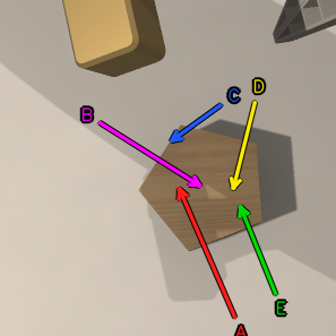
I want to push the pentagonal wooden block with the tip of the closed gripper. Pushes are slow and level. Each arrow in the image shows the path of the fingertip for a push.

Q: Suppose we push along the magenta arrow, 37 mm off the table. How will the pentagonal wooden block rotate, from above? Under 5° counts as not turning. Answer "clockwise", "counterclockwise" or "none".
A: none

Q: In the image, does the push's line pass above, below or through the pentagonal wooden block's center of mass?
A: Through it

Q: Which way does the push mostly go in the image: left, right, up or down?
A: right

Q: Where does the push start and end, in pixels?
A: From (100, 122) to (199, 185)
